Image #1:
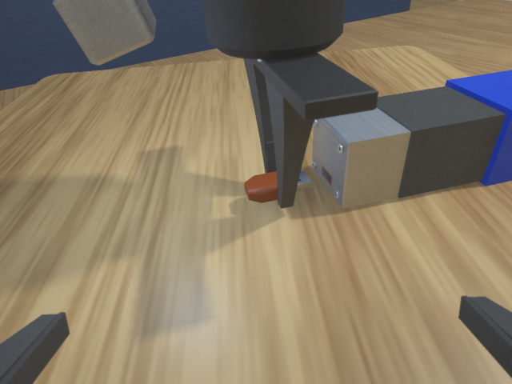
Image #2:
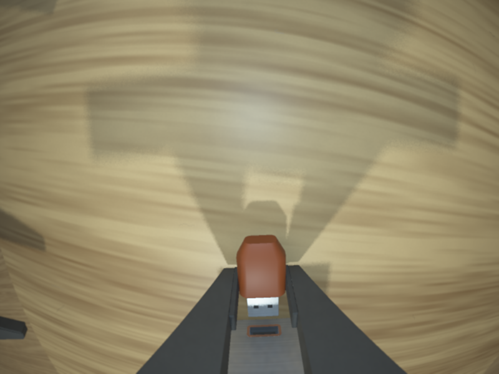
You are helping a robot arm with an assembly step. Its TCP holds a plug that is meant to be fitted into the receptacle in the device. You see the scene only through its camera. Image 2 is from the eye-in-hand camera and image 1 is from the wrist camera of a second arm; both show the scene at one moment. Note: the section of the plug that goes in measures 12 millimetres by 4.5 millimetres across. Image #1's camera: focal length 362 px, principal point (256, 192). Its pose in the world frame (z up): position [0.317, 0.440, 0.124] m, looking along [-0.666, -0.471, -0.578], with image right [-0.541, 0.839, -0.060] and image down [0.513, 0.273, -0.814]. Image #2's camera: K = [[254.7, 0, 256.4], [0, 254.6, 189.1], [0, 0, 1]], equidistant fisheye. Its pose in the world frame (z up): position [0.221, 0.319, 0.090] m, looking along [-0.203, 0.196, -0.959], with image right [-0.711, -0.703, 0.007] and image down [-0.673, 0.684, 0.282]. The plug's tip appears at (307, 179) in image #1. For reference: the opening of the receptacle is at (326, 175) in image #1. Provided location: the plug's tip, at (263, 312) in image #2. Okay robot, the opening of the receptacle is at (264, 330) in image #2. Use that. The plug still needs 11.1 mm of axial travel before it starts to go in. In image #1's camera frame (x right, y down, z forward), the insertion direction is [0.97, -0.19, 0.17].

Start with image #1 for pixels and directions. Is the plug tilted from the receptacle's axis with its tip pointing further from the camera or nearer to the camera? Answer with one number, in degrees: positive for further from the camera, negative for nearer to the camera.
0
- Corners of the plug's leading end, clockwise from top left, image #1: (303, 170), (311, 181), (311, 188), (303, 177)
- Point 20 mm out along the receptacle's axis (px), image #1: (292, 182)
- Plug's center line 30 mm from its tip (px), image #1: (254, 189)
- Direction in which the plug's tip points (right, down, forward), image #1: [0.97, -0.19, 0.17]
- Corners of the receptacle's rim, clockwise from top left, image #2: (249, 327), (278, 326), (278, 333), (249, 335)
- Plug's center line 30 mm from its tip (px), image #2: (260, 249)
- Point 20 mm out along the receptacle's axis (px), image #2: (262, 296)
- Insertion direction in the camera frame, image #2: [0.04, 0.96, 0.28]
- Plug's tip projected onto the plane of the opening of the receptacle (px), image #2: (264, 330)
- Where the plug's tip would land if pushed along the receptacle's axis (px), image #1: (326, 175)
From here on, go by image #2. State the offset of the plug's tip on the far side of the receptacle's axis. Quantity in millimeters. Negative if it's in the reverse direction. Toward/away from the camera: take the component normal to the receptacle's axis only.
0.0
